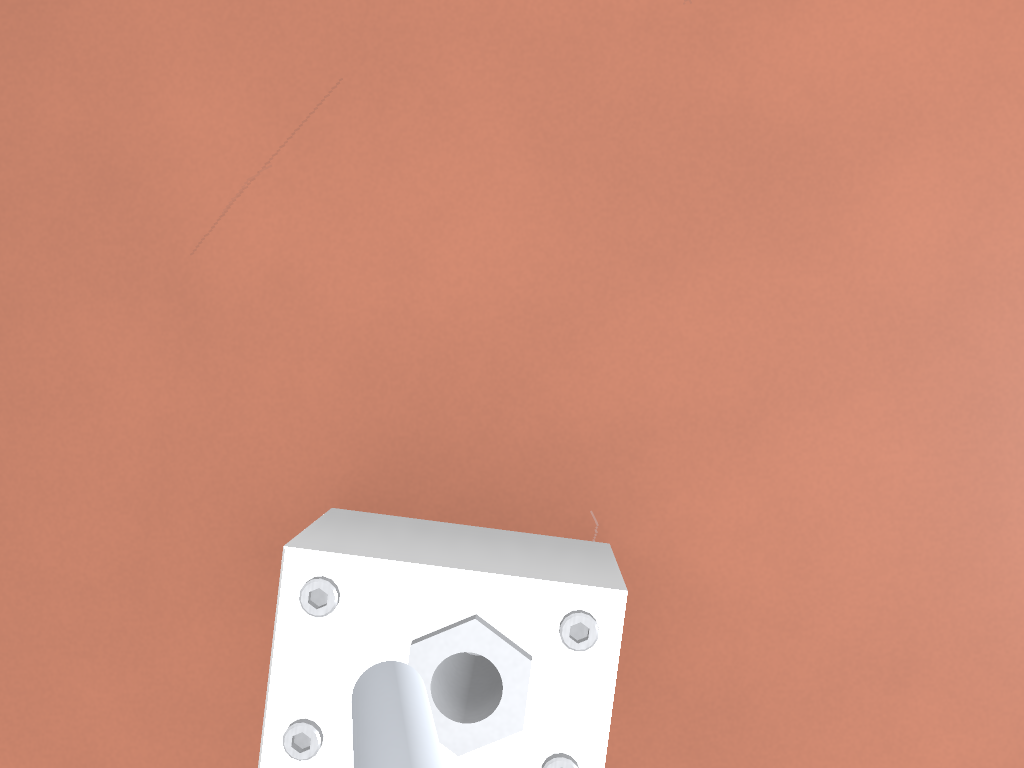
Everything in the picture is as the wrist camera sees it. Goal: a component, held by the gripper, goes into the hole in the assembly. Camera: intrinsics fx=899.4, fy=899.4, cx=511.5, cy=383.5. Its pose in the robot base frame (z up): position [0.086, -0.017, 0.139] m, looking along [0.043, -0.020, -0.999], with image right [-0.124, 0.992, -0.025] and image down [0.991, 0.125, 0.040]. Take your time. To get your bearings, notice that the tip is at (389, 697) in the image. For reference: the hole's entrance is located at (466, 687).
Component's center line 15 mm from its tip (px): (397, 757)
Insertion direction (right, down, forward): [0.02, -0.04, 1.00]
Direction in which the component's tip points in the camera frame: [-0.19, -0.04, 0.98]
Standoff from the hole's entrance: 10.6 mm
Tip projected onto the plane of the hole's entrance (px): (403, 664)
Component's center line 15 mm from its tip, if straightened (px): (363, 758)
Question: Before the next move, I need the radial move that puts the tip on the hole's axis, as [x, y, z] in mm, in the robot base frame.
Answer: [1.9, 8.2, 0.0]
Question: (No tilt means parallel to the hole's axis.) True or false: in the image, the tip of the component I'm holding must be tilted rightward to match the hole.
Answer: True
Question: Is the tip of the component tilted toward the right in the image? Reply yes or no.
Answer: no
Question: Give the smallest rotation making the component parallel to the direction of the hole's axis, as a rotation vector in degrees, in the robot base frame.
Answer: [12, 1, 0]
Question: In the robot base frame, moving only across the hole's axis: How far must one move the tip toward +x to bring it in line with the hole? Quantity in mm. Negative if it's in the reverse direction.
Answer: 1.9
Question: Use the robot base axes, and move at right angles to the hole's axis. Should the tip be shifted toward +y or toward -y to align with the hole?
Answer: +y
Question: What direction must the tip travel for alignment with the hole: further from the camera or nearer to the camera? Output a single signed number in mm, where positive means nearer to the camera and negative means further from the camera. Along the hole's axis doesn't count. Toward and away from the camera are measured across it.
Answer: -0.5
